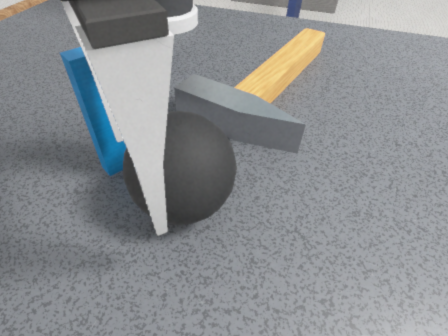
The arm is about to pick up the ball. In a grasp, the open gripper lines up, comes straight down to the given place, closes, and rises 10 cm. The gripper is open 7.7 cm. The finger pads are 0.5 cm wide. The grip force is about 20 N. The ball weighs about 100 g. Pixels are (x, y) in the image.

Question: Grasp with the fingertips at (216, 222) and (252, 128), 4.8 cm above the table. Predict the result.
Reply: The fingers miss it, and close on air.
